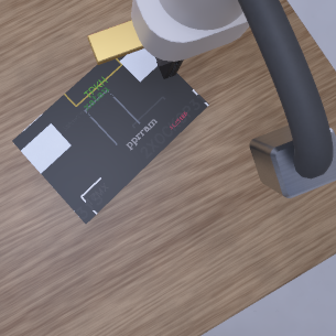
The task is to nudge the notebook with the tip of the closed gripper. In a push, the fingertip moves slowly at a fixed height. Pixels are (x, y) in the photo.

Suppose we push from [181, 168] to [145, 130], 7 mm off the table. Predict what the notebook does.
It slides, and turns counterclockwise by about 10° (seen from above).
